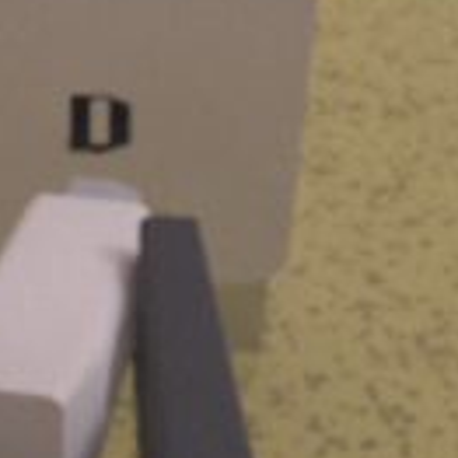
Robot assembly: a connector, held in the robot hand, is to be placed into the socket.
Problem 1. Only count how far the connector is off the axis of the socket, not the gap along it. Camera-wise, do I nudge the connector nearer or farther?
farther
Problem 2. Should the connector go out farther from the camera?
Yes
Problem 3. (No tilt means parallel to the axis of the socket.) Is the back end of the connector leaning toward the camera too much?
Yes
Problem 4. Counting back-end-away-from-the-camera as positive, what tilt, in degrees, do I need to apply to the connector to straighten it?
14 degrees
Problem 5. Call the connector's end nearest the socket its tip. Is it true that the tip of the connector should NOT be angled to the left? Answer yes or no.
no
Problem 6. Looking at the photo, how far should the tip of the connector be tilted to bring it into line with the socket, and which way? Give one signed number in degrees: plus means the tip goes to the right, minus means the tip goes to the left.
-10°
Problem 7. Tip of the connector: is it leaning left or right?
Right.
